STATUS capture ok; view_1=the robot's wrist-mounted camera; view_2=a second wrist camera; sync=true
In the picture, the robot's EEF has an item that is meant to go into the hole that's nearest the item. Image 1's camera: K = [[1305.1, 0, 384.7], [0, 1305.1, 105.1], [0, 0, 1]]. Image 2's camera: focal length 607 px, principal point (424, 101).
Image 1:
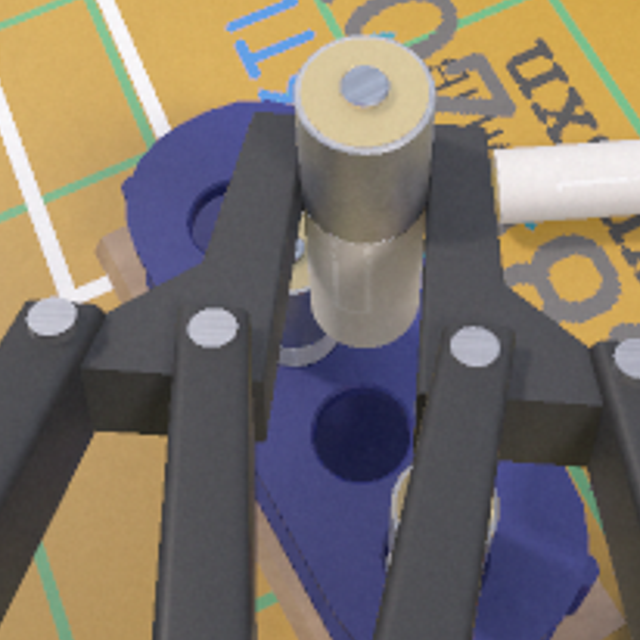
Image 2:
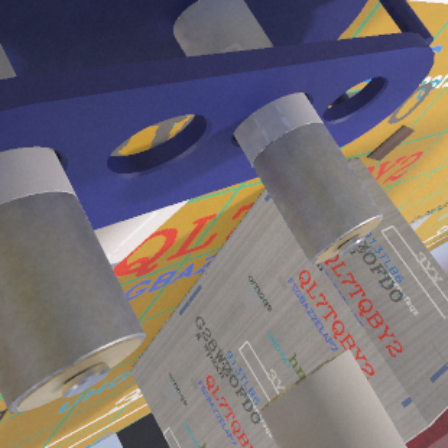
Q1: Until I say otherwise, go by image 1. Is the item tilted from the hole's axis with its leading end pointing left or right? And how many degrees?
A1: 0 degrees
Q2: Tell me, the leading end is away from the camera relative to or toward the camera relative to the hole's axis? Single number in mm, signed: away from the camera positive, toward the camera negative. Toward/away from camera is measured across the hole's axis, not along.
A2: 4.5
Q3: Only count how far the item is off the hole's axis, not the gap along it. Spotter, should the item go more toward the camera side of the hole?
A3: Yes
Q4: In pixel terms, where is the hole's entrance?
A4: (362, 432)
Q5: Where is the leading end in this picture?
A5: (365, 298)
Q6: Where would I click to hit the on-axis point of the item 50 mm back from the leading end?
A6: (364, 90)
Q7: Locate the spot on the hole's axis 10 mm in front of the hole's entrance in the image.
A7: (362, 409)
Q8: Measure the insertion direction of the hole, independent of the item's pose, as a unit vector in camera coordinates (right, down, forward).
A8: [-0.01, 0.55, 0.84]
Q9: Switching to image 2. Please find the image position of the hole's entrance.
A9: (160, 147)
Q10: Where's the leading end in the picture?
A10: (304, 377)
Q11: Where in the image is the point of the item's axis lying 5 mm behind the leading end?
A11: (322, 409)
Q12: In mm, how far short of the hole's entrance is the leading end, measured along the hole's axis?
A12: 39.5 mm
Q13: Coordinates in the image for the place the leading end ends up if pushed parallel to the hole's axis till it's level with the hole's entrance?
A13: (177, 151)
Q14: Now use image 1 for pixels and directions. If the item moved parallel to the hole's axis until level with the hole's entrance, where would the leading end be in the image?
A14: (364, 404)
